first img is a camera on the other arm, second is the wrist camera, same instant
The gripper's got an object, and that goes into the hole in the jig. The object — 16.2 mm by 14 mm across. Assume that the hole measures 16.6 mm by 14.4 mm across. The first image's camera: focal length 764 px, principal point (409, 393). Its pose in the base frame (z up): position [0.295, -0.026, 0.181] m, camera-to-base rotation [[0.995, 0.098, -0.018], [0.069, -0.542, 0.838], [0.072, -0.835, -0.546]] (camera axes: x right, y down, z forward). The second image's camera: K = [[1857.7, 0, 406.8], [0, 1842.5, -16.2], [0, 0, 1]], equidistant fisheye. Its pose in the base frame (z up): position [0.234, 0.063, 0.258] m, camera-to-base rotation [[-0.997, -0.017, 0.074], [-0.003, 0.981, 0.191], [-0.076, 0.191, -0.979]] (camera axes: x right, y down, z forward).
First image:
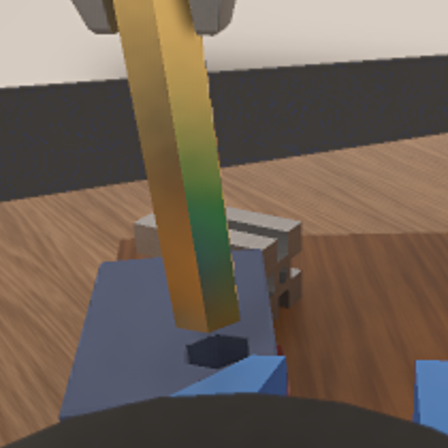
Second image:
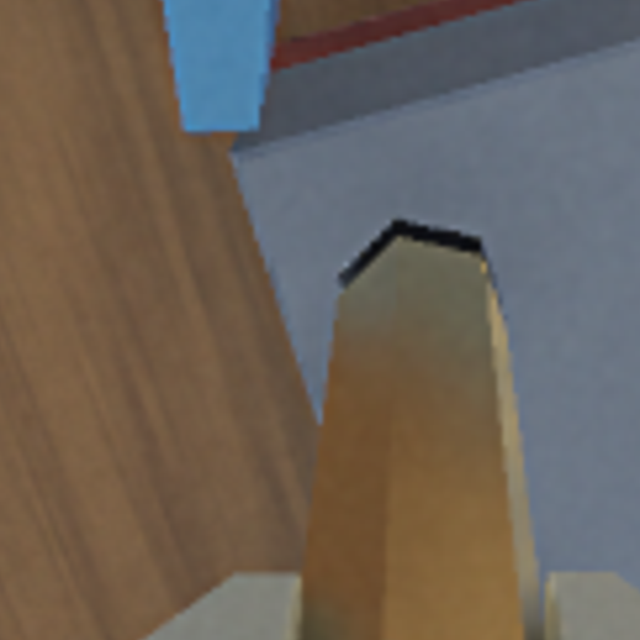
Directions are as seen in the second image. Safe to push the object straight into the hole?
Not yet. Move the object 1.8 mm away from the viewer. Then push it straight in.
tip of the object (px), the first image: (208, 315)
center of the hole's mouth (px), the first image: (217, 350)
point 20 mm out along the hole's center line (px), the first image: (204, 272)
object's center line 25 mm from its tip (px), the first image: (190, 209)
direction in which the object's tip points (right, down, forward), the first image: [0.00, 0.83, 0.56]
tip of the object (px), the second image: (422, 315)
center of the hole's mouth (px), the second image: (420, 296)
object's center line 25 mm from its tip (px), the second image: (423, 421)
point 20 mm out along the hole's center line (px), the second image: (421, 371)
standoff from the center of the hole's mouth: 10.2 mm
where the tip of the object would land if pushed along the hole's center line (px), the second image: (422, 280)
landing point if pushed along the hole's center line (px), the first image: (214, 354)
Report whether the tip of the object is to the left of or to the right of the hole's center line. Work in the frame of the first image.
left
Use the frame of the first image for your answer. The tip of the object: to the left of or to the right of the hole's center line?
left
